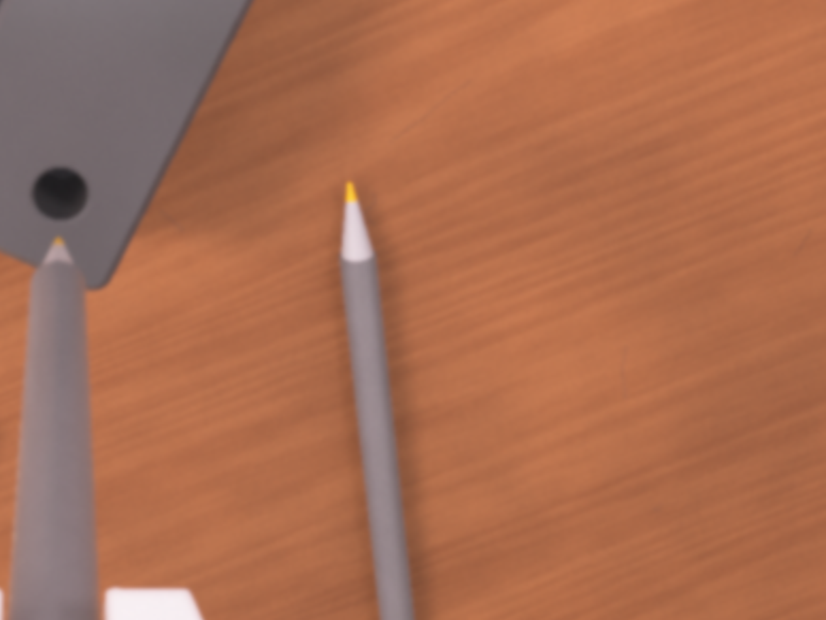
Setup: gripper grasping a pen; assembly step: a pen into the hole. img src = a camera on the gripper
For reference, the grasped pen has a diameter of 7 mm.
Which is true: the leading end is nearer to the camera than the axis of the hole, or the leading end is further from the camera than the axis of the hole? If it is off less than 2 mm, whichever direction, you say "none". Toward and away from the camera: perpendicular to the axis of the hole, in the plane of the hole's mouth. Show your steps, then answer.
Leading end at (58, 240), hole at (60, 195)
Gap along the axis ≈ 22.9 mm
Pushed straight in, it lands at (61, 189)
Its miss has a component of 6.1 px nearer to the camera
Scale that way ≈ 5.96 px/mm
Offset = 6.1 / 5.96 = 1.0 mm
Answer: none
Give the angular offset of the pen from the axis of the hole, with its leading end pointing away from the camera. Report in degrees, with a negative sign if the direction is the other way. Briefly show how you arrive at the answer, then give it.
If it were straight, the pen would be seen about 21° from end-on
It's seen about 23° from end-on
Its rear end leans 23 - 21 = 2° further from the camera, so its leading end points nearer to the camera
Answer: -2
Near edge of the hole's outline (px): (62, 168)
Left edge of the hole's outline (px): (33, 194)
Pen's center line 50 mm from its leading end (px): (56, 444)
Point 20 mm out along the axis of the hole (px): (58, 239)
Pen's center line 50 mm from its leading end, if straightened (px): (48, 425)
